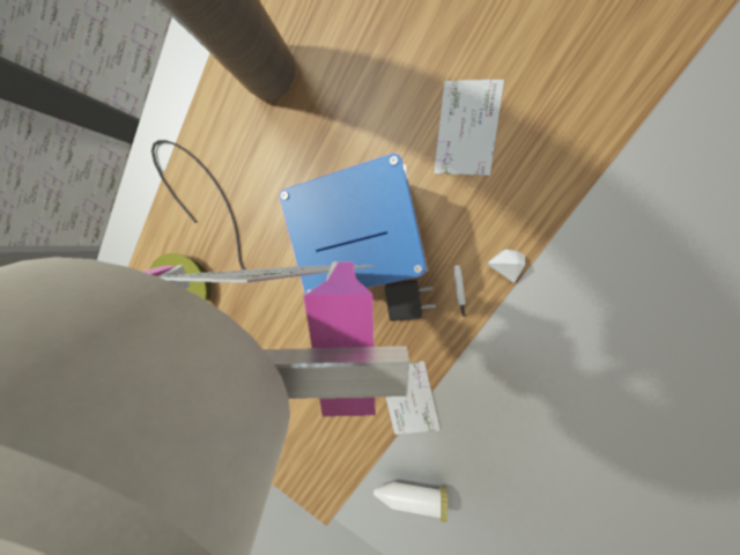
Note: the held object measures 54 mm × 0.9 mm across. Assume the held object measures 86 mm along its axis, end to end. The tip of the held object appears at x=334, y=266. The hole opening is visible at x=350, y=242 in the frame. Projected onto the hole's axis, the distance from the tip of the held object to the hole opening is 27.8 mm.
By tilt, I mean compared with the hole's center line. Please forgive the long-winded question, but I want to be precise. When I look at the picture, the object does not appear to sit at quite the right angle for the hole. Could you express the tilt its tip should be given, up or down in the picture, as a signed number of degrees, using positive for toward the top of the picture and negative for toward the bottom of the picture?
+3°
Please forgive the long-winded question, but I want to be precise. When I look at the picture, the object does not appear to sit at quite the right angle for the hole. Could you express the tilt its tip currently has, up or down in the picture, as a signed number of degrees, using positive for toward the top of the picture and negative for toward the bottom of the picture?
-3°
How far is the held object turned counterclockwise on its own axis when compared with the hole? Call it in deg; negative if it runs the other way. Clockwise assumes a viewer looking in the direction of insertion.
-12
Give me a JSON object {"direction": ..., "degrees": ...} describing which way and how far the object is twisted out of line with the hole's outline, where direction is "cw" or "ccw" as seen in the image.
{"direction": "cw", "degrees": 12}
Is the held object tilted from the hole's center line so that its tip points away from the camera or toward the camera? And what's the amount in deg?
14 degrees toward
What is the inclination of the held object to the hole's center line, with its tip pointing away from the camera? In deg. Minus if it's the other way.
-14
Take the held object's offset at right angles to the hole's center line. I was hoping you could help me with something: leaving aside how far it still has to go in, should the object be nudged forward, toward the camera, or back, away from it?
forward
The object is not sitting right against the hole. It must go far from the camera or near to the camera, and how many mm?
Near to the camera, by 5 mm.
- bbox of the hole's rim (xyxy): [317, 232, 386, 251]
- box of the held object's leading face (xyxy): [302, 265, 371, 267]
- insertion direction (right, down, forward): [0.19, -0.13, 0.97]
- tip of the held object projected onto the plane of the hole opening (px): x=346, y=263
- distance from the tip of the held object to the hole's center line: 16 mm
